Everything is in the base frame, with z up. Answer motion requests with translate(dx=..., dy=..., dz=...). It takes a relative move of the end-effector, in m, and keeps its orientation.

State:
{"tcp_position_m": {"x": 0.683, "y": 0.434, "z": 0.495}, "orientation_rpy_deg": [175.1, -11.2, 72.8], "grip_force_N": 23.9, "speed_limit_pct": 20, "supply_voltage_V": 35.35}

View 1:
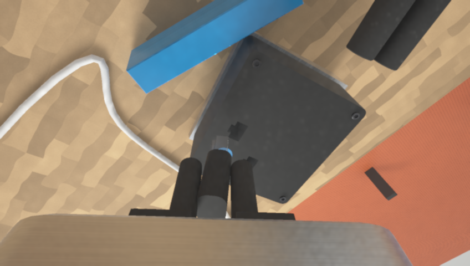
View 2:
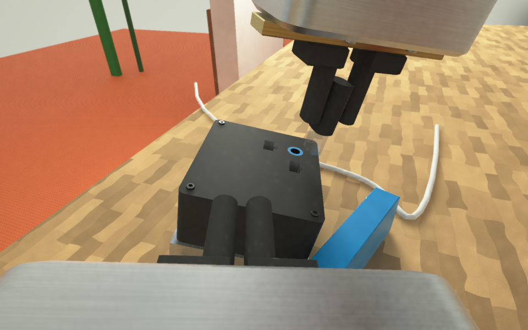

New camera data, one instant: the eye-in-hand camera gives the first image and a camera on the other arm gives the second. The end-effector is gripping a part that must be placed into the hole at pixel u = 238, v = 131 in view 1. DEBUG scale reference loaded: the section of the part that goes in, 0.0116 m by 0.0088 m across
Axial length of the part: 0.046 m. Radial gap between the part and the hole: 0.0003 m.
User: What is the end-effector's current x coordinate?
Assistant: 0.683
